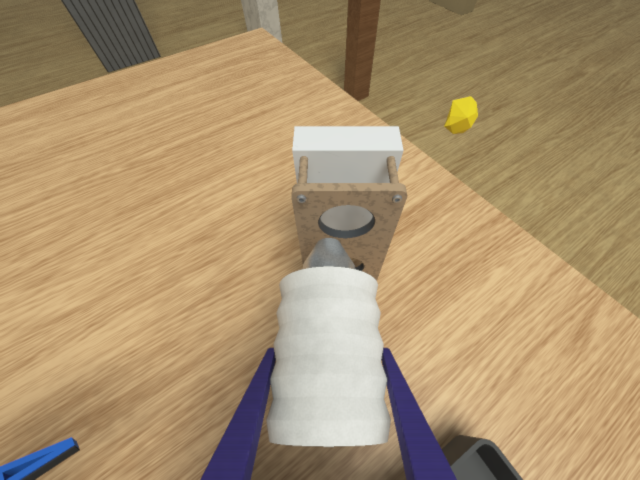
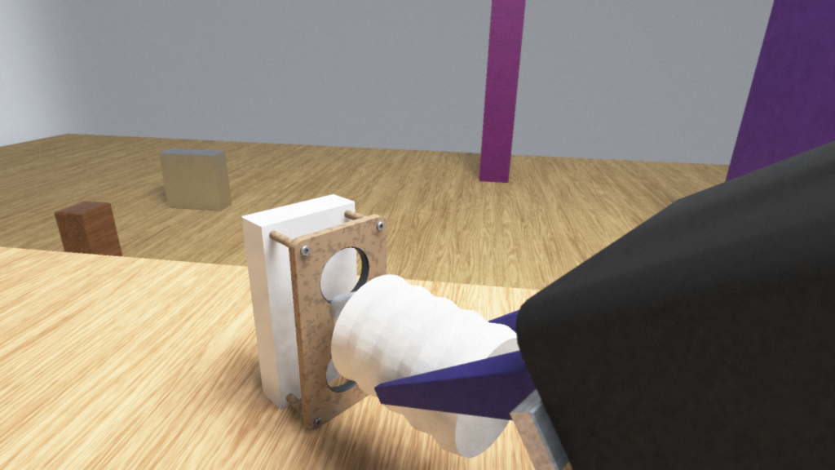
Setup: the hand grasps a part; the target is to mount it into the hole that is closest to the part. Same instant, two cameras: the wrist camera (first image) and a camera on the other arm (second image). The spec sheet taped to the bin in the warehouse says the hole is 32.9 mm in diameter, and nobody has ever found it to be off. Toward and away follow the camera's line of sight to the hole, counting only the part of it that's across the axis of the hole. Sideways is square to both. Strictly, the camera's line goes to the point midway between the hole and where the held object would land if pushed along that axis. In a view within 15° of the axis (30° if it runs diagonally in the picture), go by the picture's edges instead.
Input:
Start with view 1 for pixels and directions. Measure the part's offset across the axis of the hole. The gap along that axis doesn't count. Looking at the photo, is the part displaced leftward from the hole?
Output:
Yes
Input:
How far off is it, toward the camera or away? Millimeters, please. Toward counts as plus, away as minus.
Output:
-11.2 mm
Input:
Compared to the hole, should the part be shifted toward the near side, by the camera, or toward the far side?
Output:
Toward the near side, 11.2 mm.
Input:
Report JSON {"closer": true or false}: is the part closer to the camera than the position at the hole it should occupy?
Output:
{"closer": false}
